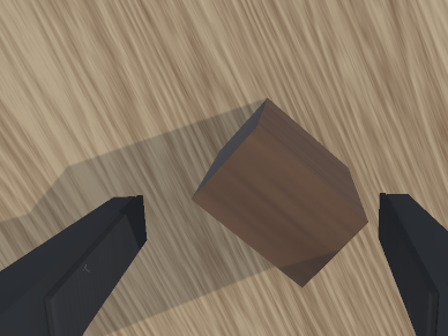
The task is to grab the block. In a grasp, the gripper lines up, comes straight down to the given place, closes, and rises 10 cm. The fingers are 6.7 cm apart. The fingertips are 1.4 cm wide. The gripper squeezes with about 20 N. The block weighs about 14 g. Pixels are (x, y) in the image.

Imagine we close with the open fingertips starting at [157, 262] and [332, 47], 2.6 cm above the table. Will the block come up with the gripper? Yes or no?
Yes
